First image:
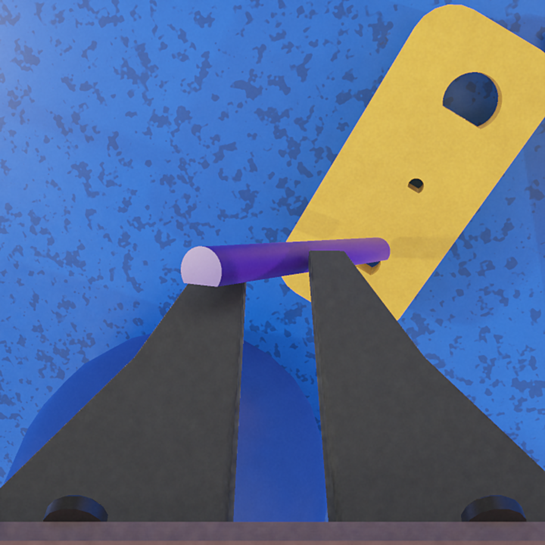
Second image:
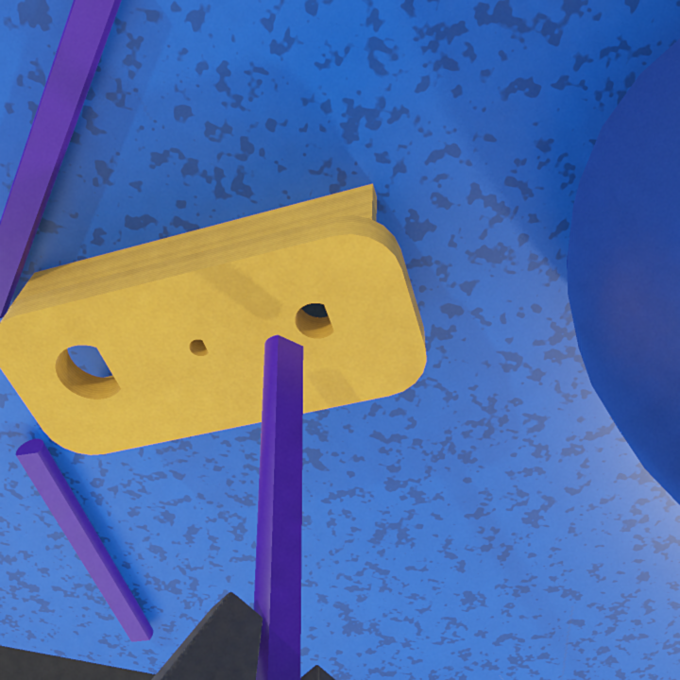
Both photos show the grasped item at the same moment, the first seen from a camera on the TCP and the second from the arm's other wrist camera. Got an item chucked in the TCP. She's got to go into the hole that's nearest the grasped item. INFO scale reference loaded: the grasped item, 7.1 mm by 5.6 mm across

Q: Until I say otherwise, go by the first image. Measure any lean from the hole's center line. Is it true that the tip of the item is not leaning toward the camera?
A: Yes
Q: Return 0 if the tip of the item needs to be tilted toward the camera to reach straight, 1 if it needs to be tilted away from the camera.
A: 0
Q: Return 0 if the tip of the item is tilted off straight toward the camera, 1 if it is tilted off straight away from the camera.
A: 1
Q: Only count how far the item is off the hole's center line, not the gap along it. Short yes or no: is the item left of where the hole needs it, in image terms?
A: No
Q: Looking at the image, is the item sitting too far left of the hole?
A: No
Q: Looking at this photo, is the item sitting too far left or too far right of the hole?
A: It's sitting too far right.
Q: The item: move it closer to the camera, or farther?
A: Farther
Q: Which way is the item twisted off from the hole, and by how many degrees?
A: Counterclockwise, 31.5°
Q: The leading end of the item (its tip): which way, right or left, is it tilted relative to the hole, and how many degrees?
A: Right, 18.2°
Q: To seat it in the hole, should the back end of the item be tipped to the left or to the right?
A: right
